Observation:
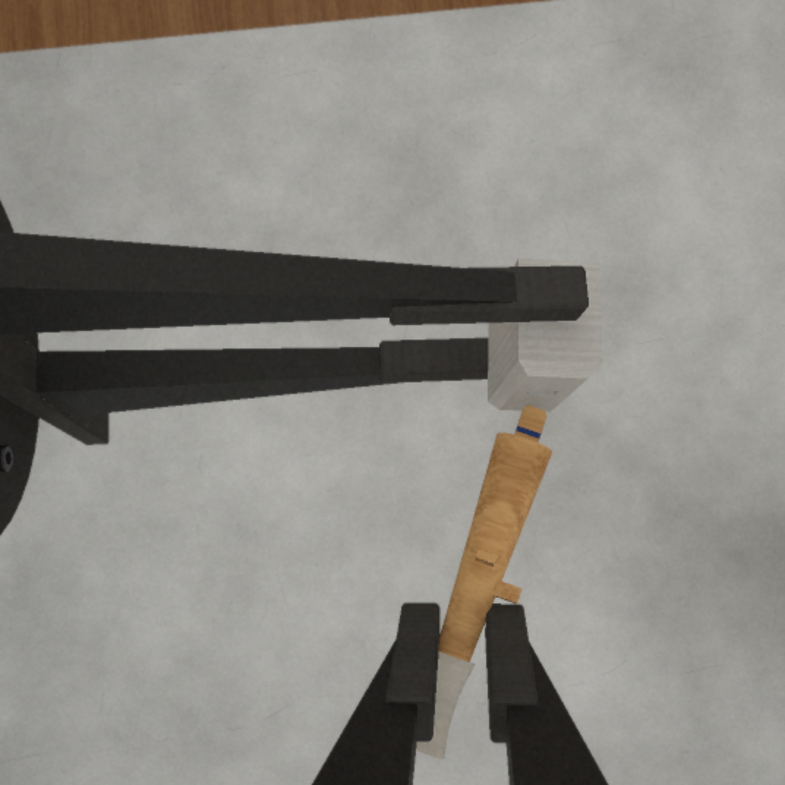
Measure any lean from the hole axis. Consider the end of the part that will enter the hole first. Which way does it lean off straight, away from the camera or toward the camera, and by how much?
Away from the camera, 4°
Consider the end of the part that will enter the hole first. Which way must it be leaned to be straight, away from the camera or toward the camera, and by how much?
Toward the camera, 4°
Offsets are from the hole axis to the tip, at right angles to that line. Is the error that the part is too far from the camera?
Yes
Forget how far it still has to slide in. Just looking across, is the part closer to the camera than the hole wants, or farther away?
farther away
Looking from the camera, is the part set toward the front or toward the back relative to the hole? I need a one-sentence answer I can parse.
It is set toward the back.
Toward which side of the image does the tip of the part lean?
Right
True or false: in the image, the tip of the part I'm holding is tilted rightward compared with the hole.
True
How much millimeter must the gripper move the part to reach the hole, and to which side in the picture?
1 mm to the right
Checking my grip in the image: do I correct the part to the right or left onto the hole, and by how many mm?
Right, 1 mm
